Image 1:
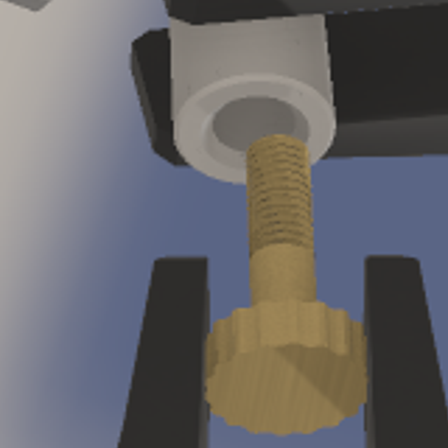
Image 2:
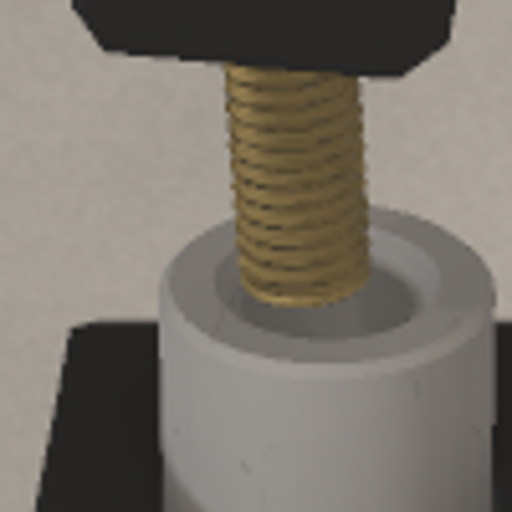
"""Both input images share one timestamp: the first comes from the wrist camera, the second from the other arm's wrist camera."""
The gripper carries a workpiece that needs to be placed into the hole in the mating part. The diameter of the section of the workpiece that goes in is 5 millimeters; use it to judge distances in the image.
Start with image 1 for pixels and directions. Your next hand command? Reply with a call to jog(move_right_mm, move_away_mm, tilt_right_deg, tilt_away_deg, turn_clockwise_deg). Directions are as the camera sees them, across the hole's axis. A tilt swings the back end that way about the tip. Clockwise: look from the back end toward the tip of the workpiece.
jog(-1.6, -1.1, 2, -3, 0)

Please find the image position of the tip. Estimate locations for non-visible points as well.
(277, 153)

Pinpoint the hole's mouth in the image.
(254, 134)

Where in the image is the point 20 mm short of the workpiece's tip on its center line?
(286, 374)

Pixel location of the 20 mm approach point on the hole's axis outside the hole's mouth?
(269, 344)

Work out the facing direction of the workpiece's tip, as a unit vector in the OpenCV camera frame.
[-0.04, -0.73, 0.68]

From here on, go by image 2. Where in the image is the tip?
(305, 276)

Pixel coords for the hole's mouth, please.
(327, 280)

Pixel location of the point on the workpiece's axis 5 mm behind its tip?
(297, 156)

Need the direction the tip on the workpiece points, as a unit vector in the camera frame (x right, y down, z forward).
[0.06, 0.92, 0.39]

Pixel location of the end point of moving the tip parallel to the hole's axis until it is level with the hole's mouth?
(306, 304)

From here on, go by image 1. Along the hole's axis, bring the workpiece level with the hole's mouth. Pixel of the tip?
(276, 141)

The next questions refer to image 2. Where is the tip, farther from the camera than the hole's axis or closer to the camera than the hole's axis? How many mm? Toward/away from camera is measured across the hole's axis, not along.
closer, 1.8 mm

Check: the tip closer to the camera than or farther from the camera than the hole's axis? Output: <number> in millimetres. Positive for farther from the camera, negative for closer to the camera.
-1.8
